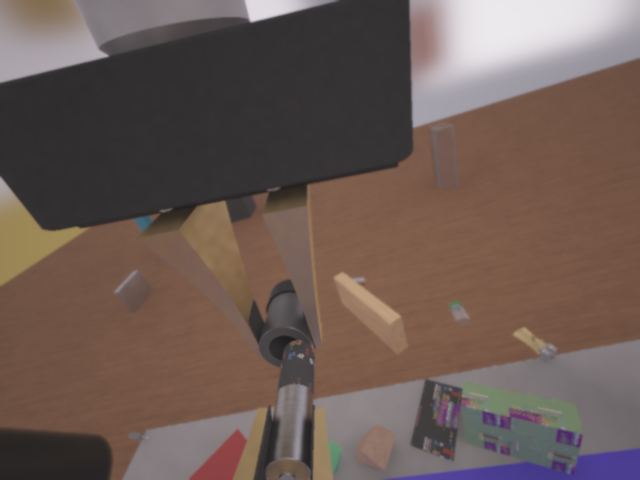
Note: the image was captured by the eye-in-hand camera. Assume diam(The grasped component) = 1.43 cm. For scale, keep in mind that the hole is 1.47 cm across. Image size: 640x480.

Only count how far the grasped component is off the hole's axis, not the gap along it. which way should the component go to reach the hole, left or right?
left
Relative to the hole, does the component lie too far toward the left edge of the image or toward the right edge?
It lies too far toward the right edge.
